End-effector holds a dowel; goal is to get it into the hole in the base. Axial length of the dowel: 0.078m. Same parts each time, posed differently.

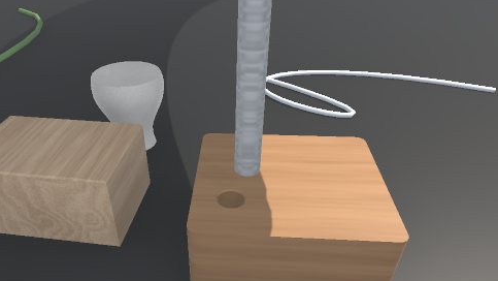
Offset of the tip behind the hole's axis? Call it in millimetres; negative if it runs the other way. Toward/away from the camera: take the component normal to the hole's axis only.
2.2
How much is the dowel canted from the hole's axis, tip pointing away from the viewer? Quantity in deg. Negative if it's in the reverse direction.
-1
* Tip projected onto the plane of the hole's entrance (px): (245, 194)
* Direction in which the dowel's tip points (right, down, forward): [0.02, 0.80, 0.60]
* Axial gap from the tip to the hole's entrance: 10.1 mm

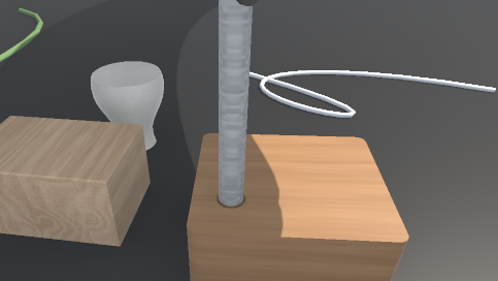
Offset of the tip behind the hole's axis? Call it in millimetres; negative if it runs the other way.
0.0
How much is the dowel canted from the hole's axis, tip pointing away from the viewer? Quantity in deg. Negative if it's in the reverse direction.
0
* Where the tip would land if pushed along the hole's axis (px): (231, 198)
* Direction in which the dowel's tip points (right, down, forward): [0.01, 0.79, 0.61]
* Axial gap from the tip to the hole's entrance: 0.1 mm

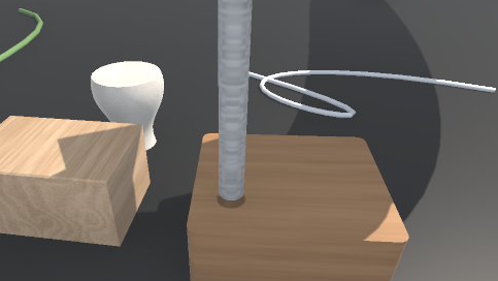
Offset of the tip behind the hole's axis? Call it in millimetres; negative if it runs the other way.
0.0
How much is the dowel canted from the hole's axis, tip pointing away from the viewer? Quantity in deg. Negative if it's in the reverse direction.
0
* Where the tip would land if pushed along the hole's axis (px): (231, 198)
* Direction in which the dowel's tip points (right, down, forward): [0.02, 0.79, 0.61]
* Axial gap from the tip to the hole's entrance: 2.4 mm

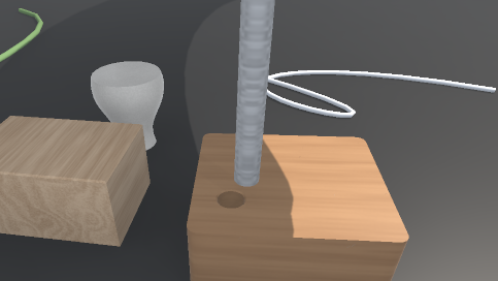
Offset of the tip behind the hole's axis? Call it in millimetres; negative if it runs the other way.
2.4
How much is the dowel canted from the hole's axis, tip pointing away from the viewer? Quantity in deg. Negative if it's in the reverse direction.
1
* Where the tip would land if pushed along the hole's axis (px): (245, 194)
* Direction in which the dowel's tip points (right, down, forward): [0.01, 0.78, 0.62]
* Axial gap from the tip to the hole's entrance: 6.2 mm

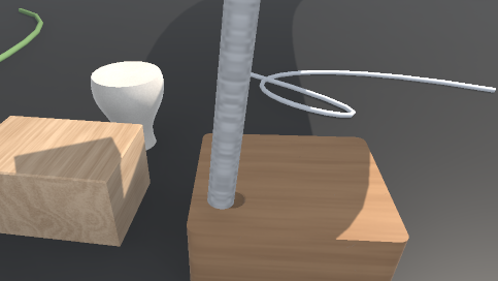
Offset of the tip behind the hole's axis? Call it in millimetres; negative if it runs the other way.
-8.5
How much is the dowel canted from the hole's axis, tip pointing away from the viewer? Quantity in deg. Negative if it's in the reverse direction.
-3
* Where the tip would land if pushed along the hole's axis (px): (220, 216)
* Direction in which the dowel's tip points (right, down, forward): [-0.07, 0.82, 0.57]
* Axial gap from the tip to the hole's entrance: 5.9 mm

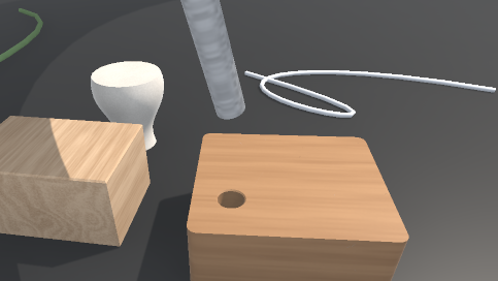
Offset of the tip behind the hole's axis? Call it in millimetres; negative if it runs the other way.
-2.5
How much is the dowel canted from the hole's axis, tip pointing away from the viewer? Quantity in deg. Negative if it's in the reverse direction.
11
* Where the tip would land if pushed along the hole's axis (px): (228, 203)
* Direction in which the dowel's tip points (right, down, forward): [0.26, 0.64, 0.72]
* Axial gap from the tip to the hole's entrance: 31.9 mm

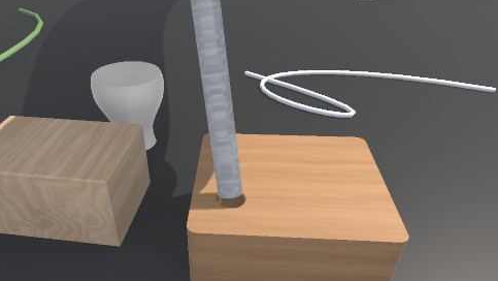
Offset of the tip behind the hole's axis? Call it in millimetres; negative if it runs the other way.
-0.3
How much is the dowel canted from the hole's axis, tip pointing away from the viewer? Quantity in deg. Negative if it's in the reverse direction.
-17
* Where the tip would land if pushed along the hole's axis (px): (230, 199)
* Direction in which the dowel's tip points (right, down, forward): [0.14, 0.93, 0.34]
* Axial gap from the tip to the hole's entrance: 2.2 mm
